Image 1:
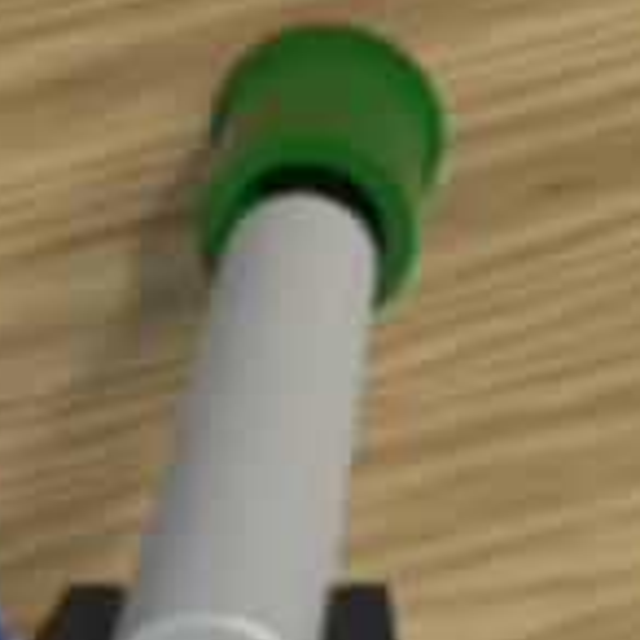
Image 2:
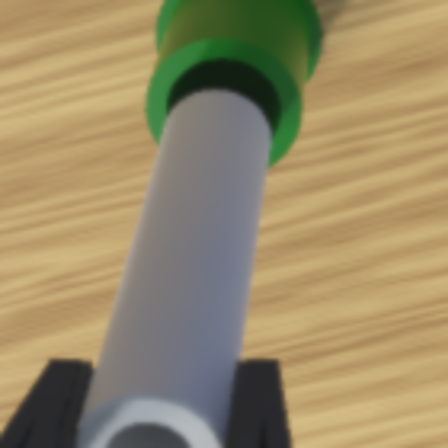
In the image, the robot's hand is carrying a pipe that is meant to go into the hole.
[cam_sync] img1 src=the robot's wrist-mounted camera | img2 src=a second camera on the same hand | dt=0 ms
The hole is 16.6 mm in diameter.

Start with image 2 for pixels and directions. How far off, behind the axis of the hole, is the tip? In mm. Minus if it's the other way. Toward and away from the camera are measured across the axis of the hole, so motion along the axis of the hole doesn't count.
0.7
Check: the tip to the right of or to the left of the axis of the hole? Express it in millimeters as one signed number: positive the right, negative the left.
-0.1
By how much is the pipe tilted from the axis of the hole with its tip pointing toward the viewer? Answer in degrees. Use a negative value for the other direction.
0
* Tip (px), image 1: (300, 263)
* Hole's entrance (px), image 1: (305, 235)
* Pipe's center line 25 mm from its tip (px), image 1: (270, 406)
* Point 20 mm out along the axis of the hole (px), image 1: (282, 339)
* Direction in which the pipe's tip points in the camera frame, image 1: [0.01, -0.32, 0.95]
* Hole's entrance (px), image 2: (223, 110)
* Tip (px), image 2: (217, 138)
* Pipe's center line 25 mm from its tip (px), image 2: (195, 241)
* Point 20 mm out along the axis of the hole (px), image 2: (208, 185)
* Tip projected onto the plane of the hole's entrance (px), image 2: (222, 114)
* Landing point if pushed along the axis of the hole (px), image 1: (307, 229)
